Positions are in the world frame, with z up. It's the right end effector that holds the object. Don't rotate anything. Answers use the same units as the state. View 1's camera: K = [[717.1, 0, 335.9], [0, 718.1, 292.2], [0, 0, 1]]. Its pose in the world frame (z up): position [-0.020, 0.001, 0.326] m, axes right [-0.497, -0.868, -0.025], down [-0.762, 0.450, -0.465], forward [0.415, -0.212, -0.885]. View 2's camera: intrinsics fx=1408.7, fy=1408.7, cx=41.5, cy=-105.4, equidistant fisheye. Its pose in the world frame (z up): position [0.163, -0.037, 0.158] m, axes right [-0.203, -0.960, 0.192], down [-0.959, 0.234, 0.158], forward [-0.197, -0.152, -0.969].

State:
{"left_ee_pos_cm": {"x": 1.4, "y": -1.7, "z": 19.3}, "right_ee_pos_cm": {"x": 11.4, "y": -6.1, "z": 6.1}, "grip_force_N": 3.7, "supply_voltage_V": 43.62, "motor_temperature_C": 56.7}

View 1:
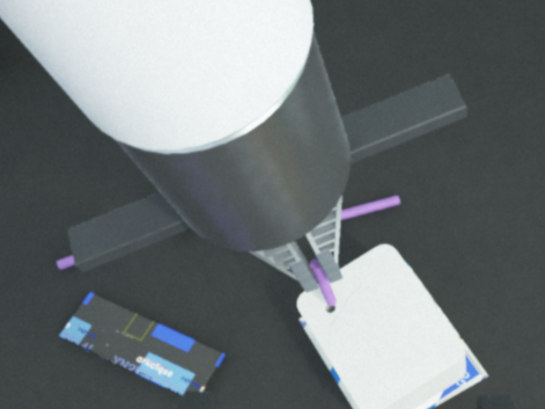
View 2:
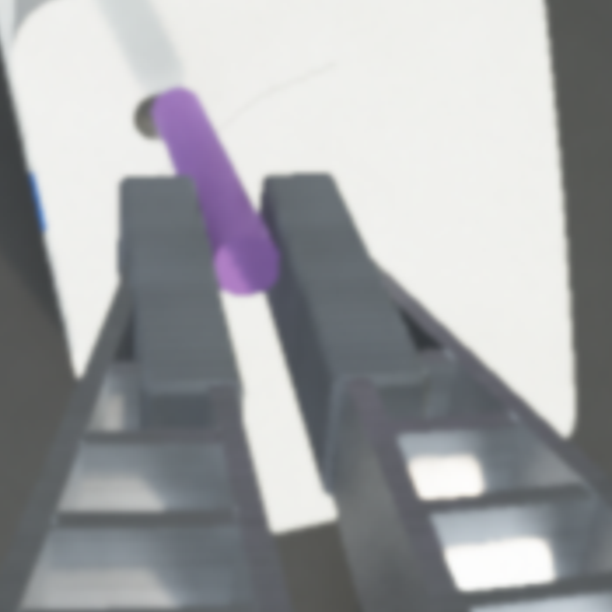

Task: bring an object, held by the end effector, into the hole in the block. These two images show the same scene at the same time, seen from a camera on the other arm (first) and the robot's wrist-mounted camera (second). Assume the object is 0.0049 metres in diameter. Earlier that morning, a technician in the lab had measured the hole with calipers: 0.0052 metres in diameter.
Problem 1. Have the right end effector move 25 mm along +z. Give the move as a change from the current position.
{"x": 0.0, "y": 0.0, "z": 2.5}
